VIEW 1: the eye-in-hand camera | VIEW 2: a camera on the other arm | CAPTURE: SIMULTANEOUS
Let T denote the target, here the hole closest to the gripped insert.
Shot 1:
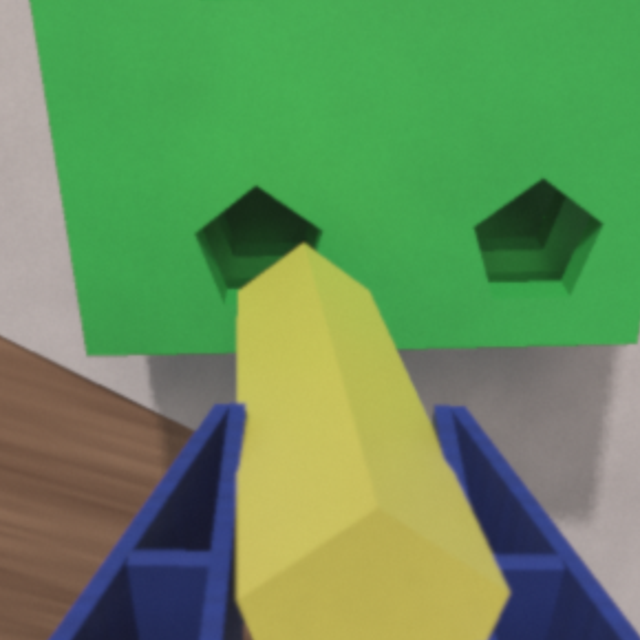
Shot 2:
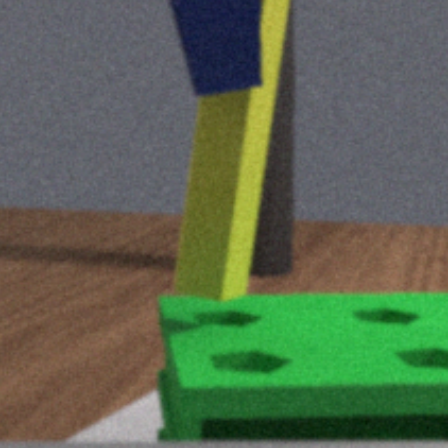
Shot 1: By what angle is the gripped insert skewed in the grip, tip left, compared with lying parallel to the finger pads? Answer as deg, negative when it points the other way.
4
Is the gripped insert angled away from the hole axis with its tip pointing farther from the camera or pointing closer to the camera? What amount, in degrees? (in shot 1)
7 deg farther
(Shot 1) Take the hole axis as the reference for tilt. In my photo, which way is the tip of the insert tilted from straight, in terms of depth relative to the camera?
Away from the camera
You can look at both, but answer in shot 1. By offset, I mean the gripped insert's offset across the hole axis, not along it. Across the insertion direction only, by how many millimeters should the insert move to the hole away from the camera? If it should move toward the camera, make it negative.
-5.8 mm
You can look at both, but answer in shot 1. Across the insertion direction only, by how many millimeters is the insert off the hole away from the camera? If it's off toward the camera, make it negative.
+5.8 mm
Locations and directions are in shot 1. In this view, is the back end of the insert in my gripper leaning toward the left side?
No
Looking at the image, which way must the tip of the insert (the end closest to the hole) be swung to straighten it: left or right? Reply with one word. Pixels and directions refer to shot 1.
right
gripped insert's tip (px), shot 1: (303, 312)
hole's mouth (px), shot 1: (259, 252)
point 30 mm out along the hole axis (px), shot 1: (250, 323)
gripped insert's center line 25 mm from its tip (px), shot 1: (313, 360)
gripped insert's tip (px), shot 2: (206, 289)
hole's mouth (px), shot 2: (226, 318)
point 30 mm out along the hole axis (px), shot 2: (227, 216)
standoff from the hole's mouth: 9.9 mm
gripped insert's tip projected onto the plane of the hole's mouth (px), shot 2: (206, 324)
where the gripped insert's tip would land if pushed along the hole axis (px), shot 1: (304, 289)
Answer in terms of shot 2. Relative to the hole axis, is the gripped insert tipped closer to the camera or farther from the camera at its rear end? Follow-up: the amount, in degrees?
3 deg closer
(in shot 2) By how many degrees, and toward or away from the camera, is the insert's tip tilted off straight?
3 degrees, away from the camera.
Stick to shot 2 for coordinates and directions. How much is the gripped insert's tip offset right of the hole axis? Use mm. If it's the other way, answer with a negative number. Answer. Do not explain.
-5.9
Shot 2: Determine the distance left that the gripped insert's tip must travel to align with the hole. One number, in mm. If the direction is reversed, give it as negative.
-5.9
